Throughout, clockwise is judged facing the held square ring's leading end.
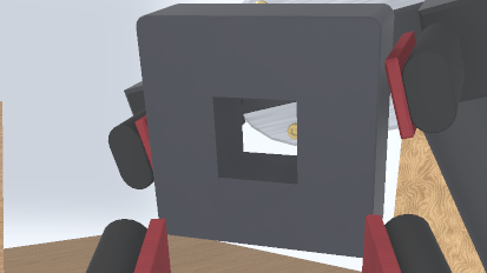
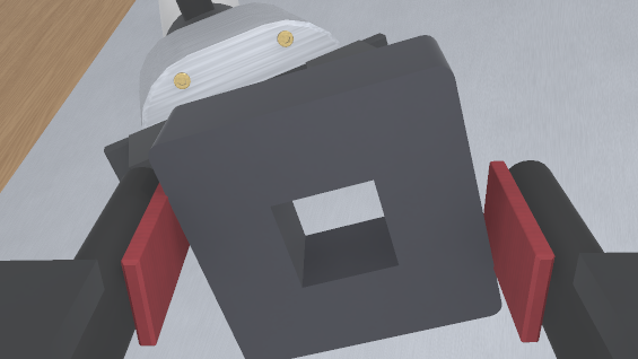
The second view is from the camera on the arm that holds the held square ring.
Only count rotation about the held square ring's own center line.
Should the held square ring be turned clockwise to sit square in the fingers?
No

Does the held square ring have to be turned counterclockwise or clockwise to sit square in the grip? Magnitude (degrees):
15 degrees counterclockwise
